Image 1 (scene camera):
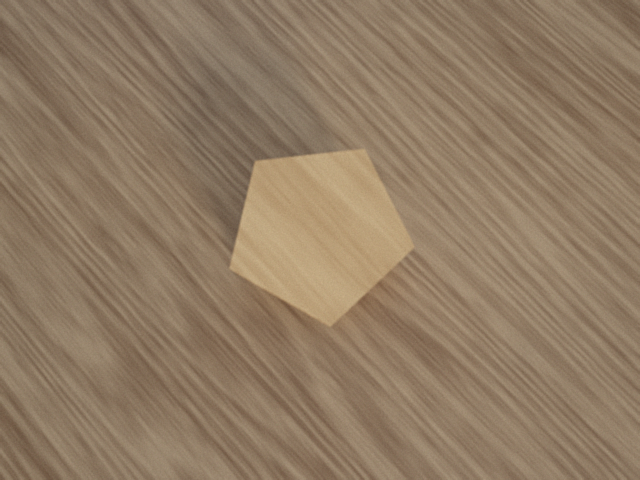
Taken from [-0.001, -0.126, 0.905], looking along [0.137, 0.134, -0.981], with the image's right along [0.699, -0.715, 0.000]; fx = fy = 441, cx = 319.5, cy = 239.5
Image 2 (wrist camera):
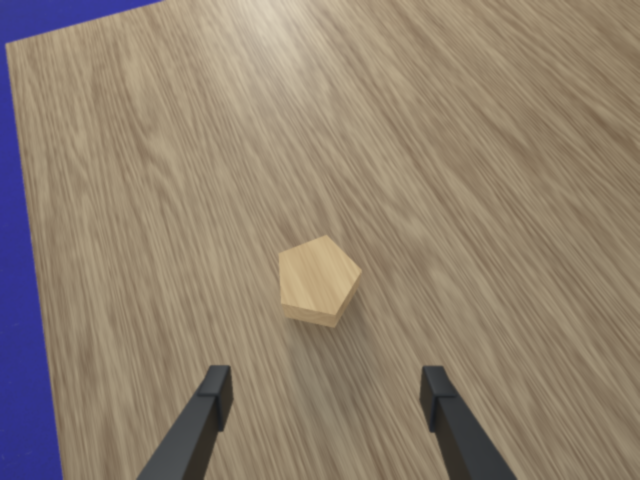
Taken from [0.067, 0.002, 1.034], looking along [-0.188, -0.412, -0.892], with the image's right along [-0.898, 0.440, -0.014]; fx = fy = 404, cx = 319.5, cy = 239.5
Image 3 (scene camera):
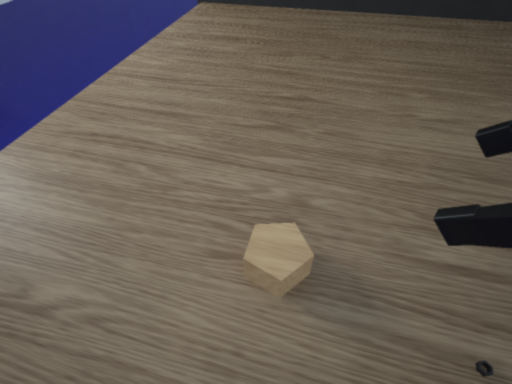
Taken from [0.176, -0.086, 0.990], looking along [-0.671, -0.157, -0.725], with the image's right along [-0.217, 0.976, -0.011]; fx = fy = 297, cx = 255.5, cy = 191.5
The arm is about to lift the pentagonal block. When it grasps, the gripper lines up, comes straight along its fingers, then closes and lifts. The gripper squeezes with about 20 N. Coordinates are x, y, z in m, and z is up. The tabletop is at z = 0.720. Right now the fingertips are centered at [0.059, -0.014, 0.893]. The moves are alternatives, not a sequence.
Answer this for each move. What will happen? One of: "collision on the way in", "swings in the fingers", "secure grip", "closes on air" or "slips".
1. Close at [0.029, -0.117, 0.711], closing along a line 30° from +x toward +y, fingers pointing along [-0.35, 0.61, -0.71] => collision on the way in
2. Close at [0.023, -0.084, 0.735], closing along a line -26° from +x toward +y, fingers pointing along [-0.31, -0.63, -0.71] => collision on the way in
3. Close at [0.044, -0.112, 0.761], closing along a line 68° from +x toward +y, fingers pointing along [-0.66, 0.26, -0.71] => closes on air
